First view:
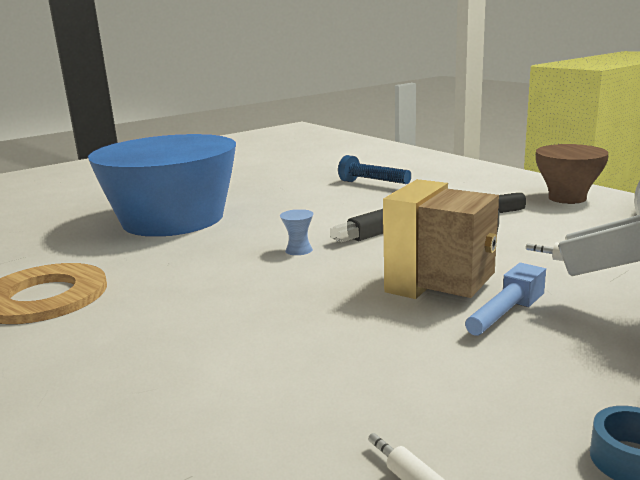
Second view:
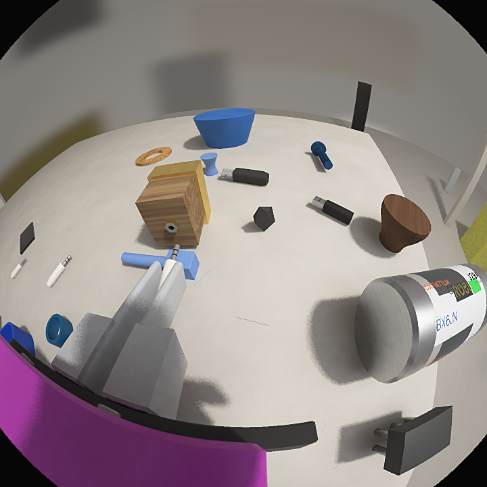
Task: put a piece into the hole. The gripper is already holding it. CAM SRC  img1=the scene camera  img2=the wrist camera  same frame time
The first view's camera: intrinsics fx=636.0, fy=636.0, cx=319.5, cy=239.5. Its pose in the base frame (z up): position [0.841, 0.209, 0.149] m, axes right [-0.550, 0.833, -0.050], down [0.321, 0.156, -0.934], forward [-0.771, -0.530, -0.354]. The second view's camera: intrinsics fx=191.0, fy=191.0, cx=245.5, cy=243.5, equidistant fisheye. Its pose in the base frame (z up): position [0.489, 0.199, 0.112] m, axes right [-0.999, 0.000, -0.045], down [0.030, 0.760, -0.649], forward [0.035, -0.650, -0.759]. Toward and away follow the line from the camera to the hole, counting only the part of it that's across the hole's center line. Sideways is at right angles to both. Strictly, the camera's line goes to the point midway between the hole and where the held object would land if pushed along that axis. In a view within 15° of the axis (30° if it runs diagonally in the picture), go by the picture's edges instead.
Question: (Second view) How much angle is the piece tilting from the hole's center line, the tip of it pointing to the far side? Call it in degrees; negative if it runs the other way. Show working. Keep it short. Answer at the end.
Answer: If it were straight, the piece would be seen about 53° from end-on
It's seen about 53° from end-on
Its back end leans 53 - 53 = 0°
Final answer: 0

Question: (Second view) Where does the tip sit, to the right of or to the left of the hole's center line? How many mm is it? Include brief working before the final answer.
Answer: Tip at [177, 245], hole at [171, 227]
Gap along the axis ≈ 14.2 mm
Pushed straight in, it lands at [182, 229]
Its miss has a component of 10.9 px right
Scale that way ≈ 1.45 px/mm
Offset = 10.9 / 1.45 = 7.5 mm
Final answer: 7.5 mm right
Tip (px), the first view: [526, 246]
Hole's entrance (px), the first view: [493, 243]
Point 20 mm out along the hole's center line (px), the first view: [533, 250]
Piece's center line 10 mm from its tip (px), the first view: [546, 249]
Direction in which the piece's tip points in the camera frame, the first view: [-0.83, -0.16, 0.53]
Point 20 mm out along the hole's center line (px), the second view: [163, 251]
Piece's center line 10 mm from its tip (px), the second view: [173, 258]
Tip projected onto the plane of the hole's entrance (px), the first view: [498, 242]

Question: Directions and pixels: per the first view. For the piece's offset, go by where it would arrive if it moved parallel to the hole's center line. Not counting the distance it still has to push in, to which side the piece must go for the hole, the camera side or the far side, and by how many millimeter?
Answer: To the camera side, 7.8 mm.

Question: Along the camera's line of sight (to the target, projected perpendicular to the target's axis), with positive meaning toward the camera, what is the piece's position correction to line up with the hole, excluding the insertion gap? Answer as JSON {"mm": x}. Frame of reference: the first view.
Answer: {"mm": 7.8}
